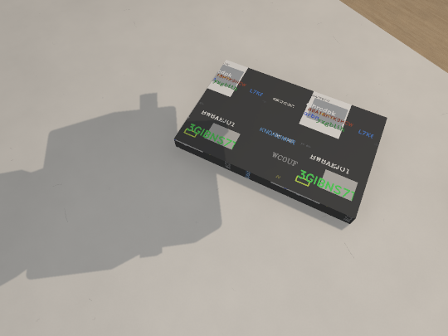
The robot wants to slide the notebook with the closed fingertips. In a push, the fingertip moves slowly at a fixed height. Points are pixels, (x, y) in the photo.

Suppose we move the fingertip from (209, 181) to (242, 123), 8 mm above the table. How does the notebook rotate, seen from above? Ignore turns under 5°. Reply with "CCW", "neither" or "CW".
CW
